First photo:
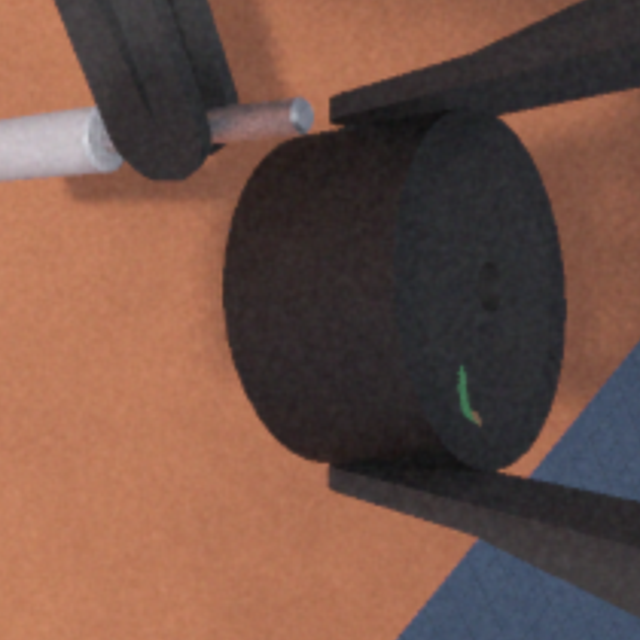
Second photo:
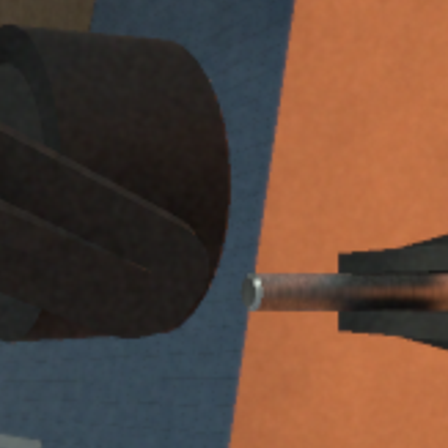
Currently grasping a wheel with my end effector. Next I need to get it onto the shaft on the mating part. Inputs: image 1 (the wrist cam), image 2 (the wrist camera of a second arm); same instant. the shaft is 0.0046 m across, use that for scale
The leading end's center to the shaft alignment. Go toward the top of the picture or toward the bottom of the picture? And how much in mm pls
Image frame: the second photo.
Down, 12.4 mm
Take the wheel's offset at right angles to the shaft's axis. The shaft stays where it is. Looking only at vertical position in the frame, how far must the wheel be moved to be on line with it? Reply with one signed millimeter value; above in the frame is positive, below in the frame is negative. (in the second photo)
-12.4 mm
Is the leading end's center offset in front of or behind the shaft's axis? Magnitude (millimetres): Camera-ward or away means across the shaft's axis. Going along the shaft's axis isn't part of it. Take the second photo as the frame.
Behind, 17.9 mm
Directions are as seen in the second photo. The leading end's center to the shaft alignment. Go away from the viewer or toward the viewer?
Toward
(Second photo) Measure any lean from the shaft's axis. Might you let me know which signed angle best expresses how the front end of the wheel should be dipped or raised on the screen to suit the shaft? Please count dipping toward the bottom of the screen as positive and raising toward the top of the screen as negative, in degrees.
+2°
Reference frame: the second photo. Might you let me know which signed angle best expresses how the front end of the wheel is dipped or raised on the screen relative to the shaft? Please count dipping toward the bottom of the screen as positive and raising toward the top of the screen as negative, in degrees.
-2°
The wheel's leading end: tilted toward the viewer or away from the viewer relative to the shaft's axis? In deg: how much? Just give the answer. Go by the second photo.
Away, 3 degrees
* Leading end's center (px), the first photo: (321, 298)
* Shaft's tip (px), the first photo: (305, 115)
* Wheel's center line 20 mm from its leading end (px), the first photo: (481, 288)
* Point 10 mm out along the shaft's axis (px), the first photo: (378, 106)
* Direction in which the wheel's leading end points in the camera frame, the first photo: [-0.74, 0.07, 0.67]
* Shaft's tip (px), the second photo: (248, 292)
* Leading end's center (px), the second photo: (157, 188)
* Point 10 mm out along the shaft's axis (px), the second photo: (170, 292)
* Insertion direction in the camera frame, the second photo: [0.89, 0.00, 0.45]
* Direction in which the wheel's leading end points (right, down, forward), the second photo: [0.87, -0.03, 0.49]
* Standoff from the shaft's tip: 3.6 mm
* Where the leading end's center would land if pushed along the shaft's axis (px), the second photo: (183, 189)
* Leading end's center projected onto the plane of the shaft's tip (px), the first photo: (295, 297)
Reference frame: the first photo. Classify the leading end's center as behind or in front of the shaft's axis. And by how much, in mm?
In front, 3.9 mm
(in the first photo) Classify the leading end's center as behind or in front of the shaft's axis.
In front
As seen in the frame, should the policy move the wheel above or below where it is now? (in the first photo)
Above
